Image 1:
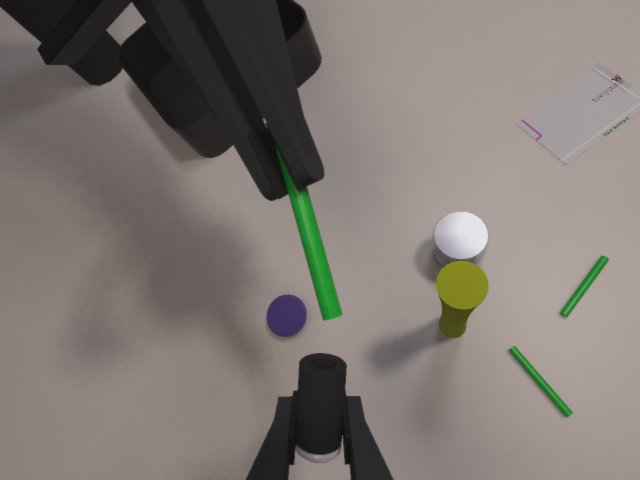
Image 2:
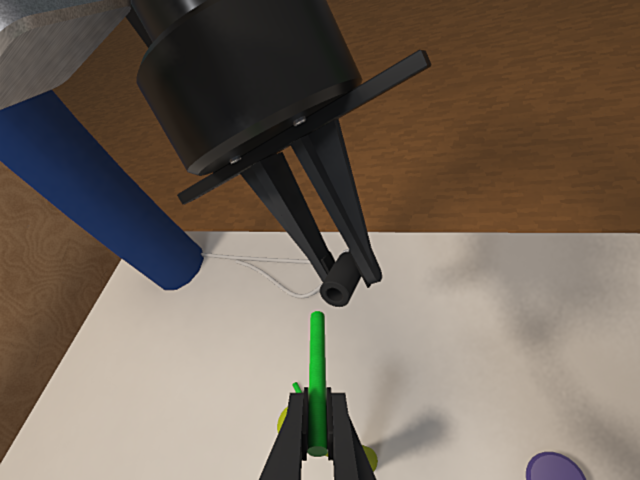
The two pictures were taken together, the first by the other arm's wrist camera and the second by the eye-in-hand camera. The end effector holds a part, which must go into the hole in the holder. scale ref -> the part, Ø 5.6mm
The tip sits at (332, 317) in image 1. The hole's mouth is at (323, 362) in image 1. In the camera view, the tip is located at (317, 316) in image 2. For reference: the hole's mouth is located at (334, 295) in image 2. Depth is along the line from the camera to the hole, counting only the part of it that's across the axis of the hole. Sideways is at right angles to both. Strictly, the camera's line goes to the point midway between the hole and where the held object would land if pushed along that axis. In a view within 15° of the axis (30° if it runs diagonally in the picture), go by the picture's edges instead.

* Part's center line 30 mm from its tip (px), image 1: (303, 211)
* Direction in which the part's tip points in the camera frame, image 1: [0.27, 0.96, -0.07]
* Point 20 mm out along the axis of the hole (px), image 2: (315, 328)
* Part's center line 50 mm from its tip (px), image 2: (317, 444)
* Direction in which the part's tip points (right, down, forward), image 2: [-0.01, -0.55, 0.83]
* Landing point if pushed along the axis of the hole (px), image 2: (329, 294)
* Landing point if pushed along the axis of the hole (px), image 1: (329, 364)
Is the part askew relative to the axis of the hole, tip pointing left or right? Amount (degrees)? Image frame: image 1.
Right, 19 degrees
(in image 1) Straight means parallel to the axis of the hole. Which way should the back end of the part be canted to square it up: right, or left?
It should be canted right.
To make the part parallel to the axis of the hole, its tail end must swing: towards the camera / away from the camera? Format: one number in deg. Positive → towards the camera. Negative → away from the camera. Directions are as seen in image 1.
+11
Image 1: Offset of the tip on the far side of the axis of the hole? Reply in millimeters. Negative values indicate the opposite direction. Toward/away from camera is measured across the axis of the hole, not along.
-0.6
